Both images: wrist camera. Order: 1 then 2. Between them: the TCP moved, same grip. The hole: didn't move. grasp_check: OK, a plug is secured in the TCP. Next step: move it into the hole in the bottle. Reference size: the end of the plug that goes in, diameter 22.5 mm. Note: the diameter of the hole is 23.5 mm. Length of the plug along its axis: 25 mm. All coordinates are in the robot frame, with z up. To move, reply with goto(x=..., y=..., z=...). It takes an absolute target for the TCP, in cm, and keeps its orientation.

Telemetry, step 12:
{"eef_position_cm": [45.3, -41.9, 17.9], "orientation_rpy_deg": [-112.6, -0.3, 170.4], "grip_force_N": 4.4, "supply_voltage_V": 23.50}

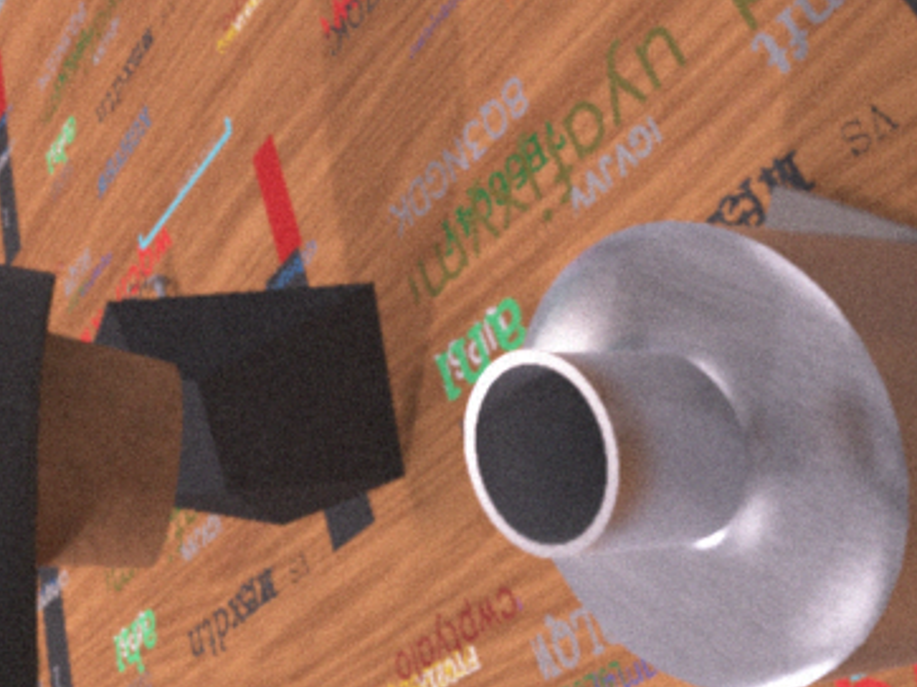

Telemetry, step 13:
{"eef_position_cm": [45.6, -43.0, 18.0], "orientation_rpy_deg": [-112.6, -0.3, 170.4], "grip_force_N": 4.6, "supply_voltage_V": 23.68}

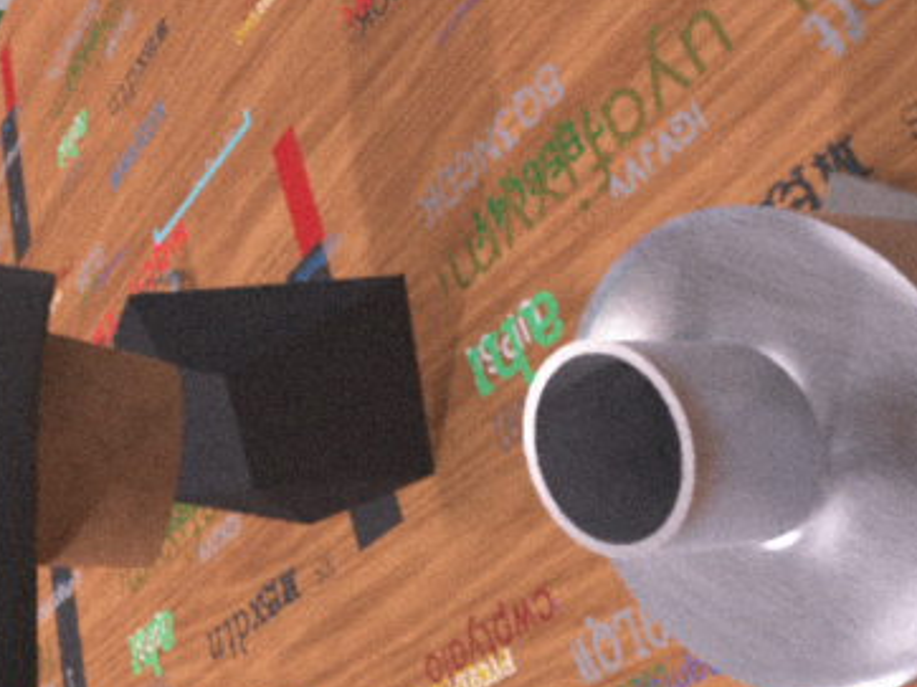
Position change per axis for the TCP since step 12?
[0.3, -1.1, 0.1]
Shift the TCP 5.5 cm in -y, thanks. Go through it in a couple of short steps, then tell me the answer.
Now at [45.6, -43.0, 18.0]
Move by [0.0, -5.5, 0.0]
x: 45.6 + 0.0 = 45.6
y: -43.0 - 5.5 = -48.5
z: 18.0 + 0.0 = 18.0
=> goto(x=45.6, y=-48.5, z=18.0)
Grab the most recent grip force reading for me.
4.6 N
